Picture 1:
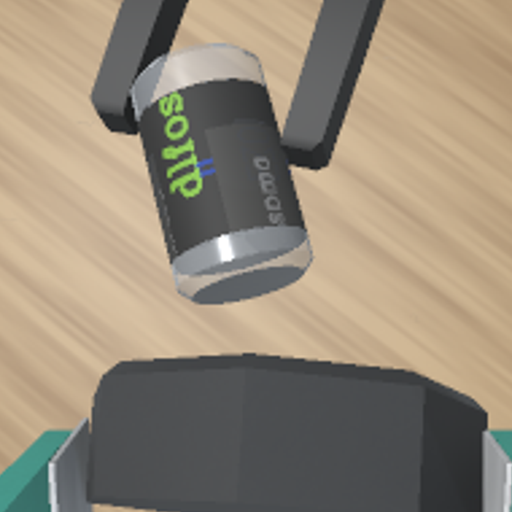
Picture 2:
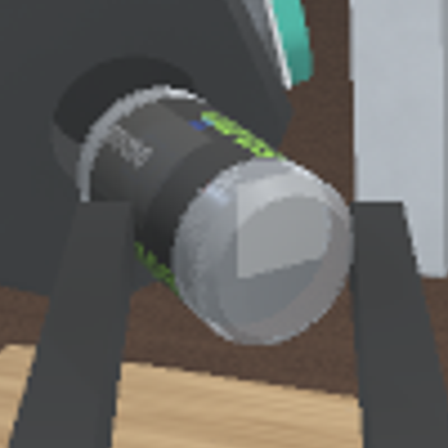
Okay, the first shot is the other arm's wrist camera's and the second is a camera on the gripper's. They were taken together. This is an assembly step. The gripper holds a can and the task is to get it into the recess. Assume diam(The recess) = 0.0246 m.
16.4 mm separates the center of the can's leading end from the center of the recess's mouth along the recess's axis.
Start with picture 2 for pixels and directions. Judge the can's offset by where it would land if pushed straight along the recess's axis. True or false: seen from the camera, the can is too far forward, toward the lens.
True
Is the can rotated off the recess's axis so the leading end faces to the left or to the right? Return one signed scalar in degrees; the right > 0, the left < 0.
-18
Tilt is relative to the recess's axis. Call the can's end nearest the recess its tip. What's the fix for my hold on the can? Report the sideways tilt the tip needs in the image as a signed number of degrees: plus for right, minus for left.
18°
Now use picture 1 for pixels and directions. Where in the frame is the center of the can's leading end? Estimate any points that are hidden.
[248, 286]
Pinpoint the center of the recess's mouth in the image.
[245, 388]
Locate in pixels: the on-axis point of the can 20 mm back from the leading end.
[219, 173]
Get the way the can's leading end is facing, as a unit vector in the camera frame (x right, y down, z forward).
[0.25, 0.96, -0.13]
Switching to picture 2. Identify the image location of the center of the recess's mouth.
[131, 129]
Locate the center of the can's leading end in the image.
[146, 160]
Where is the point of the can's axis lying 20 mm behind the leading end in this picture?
[210, 209]
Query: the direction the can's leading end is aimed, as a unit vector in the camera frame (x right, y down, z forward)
[-0.49, -0.34, 0.80]
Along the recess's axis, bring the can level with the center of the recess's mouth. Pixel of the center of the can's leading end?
[131, 112]
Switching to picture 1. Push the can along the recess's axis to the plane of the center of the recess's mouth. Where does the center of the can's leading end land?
[241, 385]
